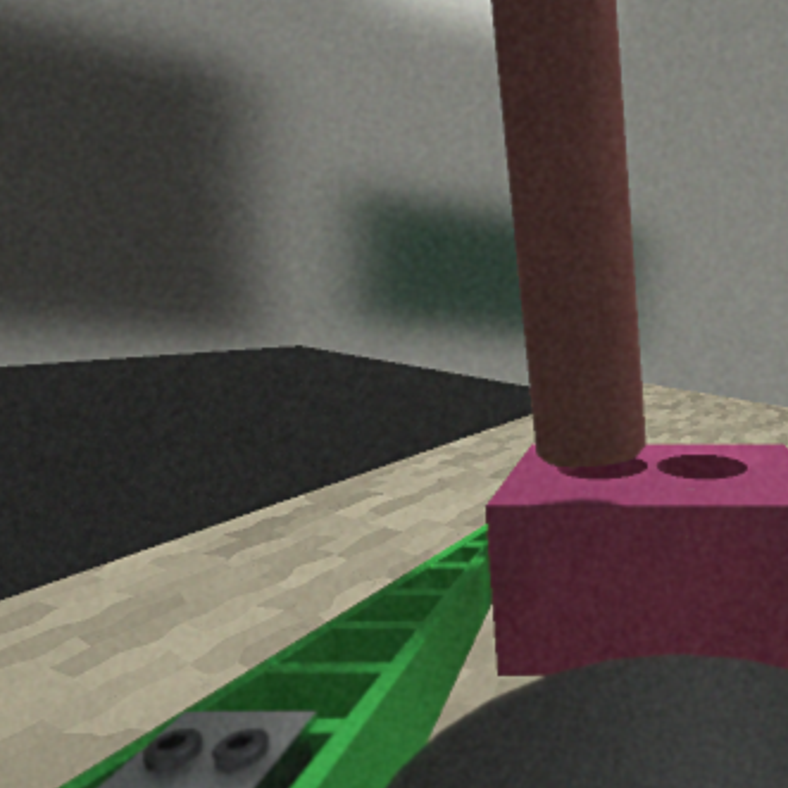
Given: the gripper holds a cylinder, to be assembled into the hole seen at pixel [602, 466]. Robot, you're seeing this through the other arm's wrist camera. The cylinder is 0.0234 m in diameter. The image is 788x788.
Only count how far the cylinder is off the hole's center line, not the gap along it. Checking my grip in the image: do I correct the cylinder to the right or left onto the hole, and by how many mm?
Right, 2.3 mm

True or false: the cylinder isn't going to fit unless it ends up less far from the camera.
False

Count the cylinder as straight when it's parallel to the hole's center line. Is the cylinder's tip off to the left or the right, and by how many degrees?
The right, 3.3°

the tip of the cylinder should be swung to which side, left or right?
left

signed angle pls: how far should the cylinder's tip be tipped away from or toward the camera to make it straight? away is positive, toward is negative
+5.2°

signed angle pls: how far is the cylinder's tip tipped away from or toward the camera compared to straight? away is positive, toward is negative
-5.2°
